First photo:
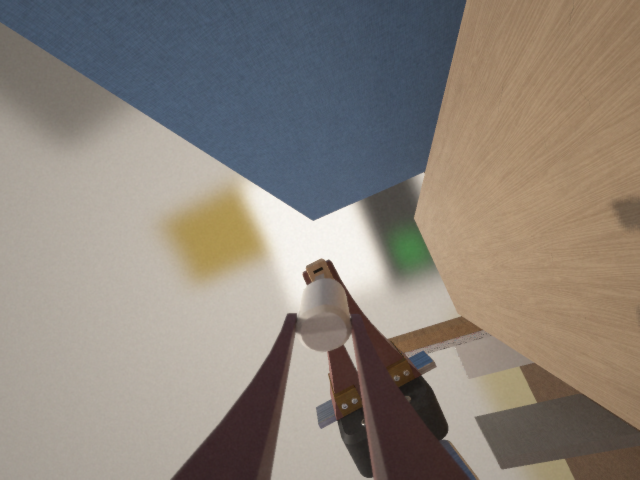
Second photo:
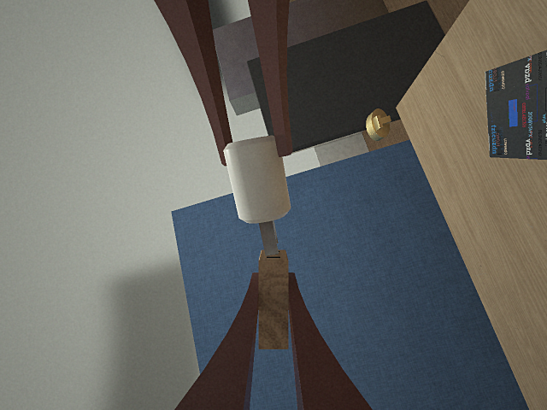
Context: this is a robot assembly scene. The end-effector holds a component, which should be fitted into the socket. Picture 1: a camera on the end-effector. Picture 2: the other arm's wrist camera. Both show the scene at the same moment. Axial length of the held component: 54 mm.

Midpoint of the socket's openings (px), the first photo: x=322, y=279
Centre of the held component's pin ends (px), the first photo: x=324, y=284
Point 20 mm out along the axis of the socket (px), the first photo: x=324, y=282
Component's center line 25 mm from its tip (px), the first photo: x=323, y=302
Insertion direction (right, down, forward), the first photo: [-0.05, 0.05, 1.00]
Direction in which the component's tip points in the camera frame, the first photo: [0.02, -0.23, 0.97]
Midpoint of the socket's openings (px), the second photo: x=273, y=254
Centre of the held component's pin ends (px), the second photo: x=272, y=249
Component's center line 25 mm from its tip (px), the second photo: x=262, y=201
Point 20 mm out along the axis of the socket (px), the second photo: x=273, y=215
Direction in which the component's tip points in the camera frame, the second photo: [0.18, 0.95, 0.24]
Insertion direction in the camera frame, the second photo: [0.00, 1.00, 0.02]
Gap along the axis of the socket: 3 mm
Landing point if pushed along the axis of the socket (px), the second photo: x=272, y=255
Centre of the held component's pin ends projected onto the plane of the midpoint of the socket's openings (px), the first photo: x=323, y=283
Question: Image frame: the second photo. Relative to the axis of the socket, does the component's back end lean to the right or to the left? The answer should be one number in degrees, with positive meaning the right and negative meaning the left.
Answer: -10
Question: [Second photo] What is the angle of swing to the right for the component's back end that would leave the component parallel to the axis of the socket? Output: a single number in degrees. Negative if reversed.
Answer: 10
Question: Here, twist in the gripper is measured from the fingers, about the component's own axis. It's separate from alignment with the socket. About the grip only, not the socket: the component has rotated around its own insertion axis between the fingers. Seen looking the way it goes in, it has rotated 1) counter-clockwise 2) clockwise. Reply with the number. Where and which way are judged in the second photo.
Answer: 1
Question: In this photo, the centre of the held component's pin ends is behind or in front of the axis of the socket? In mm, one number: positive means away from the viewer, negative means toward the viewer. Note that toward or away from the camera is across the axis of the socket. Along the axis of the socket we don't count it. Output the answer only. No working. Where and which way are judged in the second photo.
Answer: -3
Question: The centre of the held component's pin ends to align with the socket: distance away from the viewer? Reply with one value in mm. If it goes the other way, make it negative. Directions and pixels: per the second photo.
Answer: 3
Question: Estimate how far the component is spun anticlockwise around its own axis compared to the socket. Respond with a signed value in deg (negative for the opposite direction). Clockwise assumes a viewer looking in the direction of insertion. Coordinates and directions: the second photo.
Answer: -1
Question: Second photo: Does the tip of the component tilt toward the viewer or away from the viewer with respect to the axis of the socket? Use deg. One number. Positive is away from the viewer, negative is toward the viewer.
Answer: 13
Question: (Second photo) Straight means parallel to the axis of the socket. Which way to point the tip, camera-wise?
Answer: Toward the camera.
